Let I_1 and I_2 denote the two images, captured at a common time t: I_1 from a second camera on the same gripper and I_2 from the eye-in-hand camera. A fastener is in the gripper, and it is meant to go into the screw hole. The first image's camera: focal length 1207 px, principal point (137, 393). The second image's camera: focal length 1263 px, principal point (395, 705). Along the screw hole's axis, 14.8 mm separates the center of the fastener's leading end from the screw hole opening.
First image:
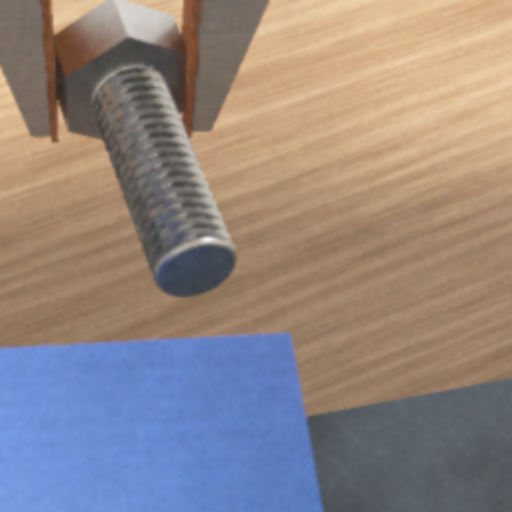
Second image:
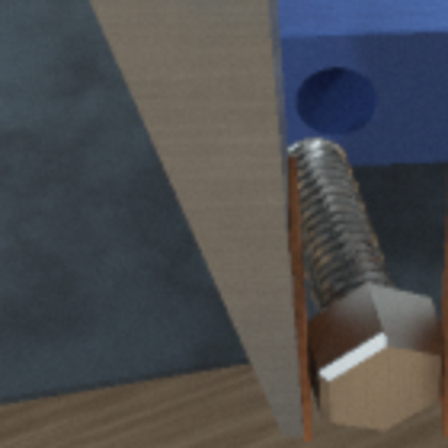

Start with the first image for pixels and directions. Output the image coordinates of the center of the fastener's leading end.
(196, 271)
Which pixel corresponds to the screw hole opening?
(171, 397)
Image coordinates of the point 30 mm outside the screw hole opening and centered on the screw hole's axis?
(149, 191)
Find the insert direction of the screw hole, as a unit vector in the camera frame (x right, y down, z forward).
[0.07, 0.82, -0.56]
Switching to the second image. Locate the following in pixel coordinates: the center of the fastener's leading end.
(310, 167)
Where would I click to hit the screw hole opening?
(336, 102)
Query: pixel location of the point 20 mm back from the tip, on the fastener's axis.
(349, 281)
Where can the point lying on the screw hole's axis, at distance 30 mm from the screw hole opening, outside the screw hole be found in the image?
(348, 273)
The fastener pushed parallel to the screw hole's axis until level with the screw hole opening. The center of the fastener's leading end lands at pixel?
(305, 85)
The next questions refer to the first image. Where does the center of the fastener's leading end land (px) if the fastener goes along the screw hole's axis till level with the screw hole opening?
(211, 379)
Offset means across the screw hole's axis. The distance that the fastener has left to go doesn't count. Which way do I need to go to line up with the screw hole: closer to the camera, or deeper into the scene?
Deeper into the scene.
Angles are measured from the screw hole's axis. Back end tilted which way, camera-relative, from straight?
Toward the camera.
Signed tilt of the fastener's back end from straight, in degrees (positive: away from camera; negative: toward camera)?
-2.6°
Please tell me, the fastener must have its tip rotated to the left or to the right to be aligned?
To the left.
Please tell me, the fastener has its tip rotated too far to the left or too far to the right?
Too far to the right.
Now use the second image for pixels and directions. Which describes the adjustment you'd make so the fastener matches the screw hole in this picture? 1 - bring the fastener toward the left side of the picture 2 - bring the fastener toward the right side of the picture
2
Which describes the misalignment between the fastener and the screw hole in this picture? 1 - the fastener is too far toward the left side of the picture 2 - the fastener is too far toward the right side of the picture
1
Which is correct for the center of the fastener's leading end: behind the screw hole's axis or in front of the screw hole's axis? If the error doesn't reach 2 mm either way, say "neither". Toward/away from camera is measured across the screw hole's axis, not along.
in front
